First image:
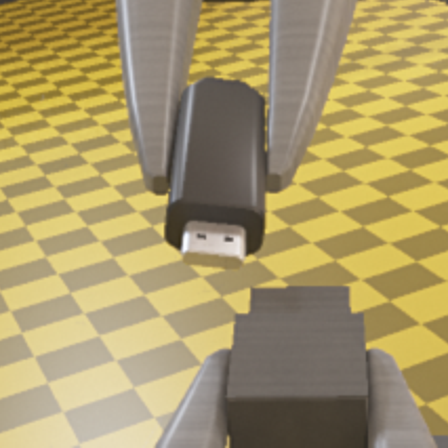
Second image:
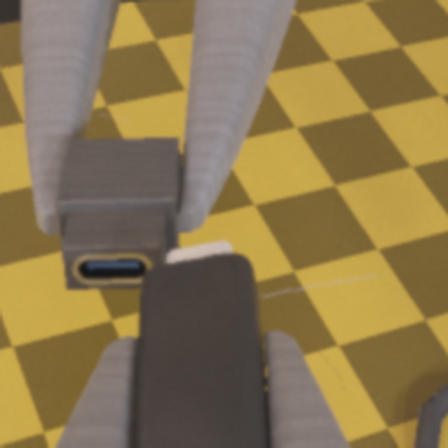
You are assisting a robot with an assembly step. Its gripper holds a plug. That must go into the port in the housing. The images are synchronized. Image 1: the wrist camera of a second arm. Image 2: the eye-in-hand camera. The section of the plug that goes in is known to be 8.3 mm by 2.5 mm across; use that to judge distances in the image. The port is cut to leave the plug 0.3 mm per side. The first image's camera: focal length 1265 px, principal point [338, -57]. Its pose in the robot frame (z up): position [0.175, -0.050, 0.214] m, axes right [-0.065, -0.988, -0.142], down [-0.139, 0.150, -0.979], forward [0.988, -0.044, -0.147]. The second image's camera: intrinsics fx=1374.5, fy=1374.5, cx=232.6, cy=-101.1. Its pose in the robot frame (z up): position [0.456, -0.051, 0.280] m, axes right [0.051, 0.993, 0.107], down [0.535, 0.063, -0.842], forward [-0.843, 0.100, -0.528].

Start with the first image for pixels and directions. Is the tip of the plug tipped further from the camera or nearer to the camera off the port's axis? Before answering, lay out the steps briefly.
Tip at [212, 260]
30 mm back along its center line: [220, 143]
If it were straight, that would be at [228, 151]
The difference has a component of 8.0 px nearer to the camera
At about 5.83 px/mm, that's 8.0 / 5.83 = 1.4 mm
Its tail end leans asin(1.4 / 30) = 3° that way, so its tip points further from the camera
So: further
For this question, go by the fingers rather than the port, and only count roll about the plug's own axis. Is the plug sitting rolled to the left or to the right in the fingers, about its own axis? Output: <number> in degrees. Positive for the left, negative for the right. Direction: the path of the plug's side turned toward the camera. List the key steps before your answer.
Across its tip, its midline runs from [181, 257] to [243, 264]
Square in the fingers, that would run from [181, 261] to [244, 259]
So it's rolled about 9° to the right
So: -9
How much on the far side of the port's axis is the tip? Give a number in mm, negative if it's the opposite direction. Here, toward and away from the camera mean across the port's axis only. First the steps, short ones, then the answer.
The first image: tip at [212, 260], port at [300, 307]
The second image: tip at [199, 252], port at [112, 268]
Let g be the gap along the axis, d the offset away from the first image's camera, and s the offset to the right in the first image
s ≈ -11.9 mm
In the first image it looks 5.7 mm out along the axis: 0.57 g - 0.82 d - 0.05 s = 5.7
In the second image it looks -3.2 mm out along the axis: 0.6 g + 0.77 d + 0.21 s = -3.2
Solving: g = 3.6 mm, d = -3.7 mm
So: -3.7
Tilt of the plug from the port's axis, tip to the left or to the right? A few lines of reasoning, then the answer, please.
Tip at [212, 260]
30 mm back along its center line: [220, 143]
If it were straight, that would be at [228, 151]
The difference has a component of 8.4 px to the left
At about 6.53 px/mm, that's 8.4 / 6.53 = 1.3 mm
Its tail end leans asin(1.3 / 30) = 2° that way, so its tip points to the right
So: right
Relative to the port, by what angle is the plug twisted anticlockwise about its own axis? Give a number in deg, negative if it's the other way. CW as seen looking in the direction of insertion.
9
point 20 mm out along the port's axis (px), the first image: [302, 225]
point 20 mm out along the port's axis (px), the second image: [97, 376]
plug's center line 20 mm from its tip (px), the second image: [200, 354]
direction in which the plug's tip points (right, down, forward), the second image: [-0.03, -0.32, 0.95]
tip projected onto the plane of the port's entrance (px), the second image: [200, 235]
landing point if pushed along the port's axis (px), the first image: [210, 276]
